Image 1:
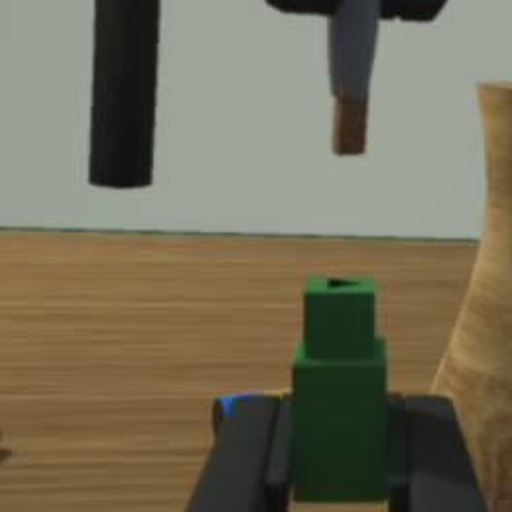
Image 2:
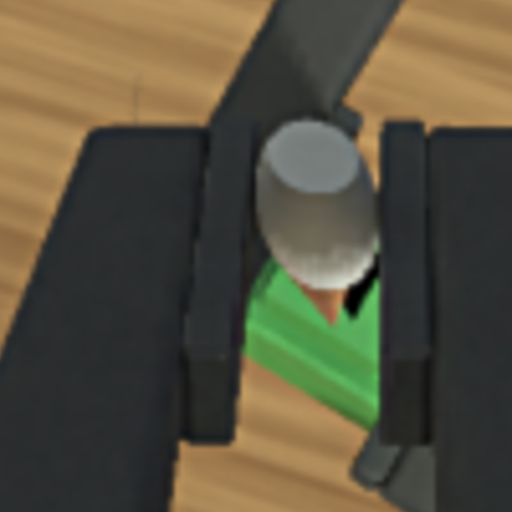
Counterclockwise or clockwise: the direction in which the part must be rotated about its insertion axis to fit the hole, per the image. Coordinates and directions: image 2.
clockwise
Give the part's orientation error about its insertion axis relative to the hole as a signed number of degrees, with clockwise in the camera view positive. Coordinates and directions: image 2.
-11.6°
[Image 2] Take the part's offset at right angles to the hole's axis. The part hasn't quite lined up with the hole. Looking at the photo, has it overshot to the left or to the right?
It has overshot to the left.
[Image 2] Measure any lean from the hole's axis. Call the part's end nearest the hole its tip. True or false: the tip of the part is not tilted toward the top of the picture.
True
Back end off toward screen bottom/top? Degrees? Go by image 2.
Toward screen top, 2.8°
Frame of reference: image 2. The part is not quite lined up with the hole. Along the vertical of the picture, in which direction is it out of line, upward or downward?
Downward
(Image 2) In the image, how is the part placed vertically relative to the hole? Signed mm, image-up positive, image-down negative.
-2.9 mm
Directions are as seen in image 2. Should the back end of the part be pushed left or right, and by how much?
Right, 2.8°
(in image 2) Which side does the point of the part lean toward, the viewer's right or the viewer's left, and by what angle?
The viewer's right, 2.8°
